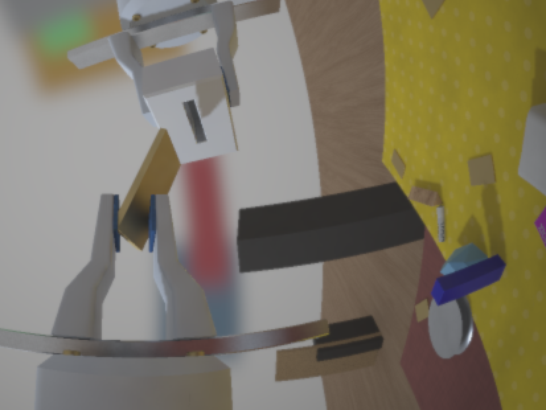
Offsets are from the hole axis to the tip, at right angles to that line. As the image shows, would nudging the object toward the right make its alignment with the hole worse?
No
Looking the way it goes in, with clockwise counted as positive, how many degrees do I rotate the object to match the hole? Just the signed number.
-3
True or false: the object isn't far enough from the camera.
True
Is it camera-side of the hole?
Yes.
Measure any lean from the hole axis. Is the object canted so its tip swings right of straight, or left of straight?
Right
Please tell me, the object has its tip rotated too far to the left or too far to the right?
Too far to the right.
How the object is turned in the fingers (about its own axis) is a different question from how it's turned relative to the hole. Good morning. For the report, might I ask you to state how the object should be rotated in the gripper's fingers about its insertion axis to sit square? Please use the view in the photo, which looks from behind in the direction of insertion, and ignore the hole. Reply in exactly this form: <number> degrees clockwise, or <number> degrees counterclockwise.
21 degrees clockwise
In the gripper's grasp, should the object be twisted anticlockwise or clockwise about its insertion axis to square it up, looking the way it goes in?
Clockwise
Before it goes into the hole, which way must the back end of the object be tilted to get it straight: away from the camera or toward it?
The back end must be tilted 7° toward the camera.
